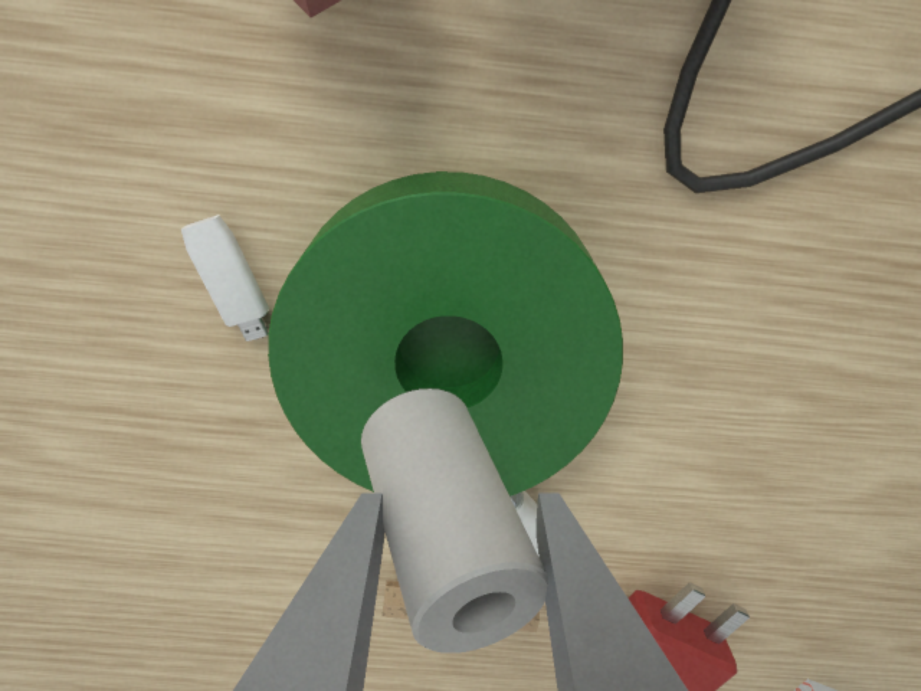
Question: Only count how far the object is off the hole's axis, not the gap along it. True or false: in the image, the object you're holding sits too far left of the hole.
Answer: True
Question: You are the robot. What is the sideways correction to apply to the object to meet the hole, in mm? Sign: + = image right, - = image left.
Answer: +7.2 mm
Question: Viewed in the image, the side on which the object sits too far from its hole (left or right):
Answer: Left
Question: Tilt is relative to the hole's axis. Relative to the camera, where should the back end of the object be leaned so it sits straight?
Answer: Toward the camera
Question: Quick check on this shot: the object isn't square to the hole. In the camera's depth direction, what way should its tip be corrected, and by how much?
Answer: Away from the camera, 9.3°
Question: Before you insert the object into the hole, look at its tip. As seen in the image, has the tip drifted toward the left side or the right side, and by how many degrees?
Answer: The left side, 18.8 degrees
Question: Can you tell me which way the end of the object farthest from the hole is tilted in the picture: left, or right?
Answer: Right
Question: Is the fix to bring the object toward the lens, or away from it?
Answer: Toward the lens, 6.0 mm.
